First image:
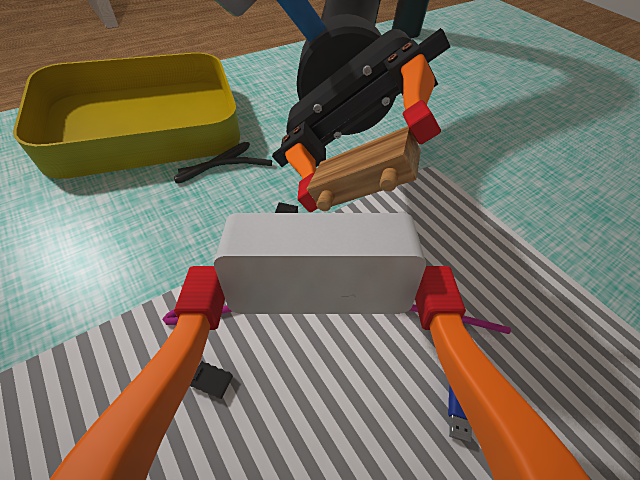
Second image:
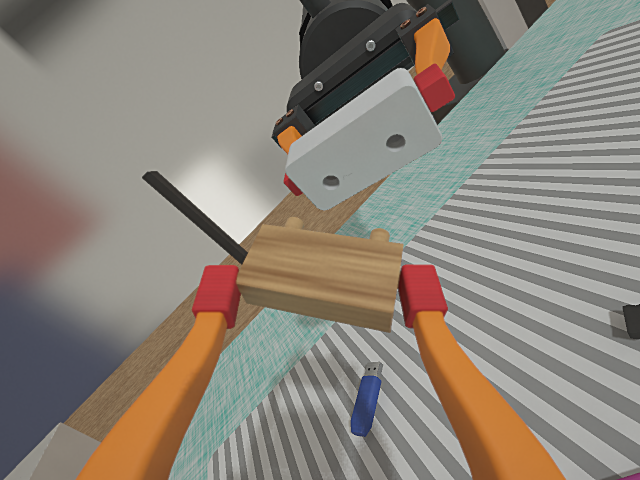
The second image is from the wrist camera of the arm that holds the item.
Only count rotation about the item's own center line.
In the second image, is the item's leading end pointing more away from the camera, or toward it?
away
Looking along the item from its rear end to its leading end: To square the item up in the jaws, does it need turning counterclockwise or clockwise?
clockwise
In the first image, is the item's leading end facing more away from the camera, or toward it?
toward
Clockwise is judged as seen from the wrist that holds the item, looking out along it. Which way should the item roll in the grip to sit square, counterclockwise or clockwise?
clockwise
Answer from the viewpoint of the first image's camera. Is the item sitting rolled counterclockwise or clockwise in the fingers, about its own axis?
clockwise
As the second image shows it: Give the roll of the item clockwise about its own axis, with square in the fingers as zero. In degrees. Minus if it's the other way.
-6
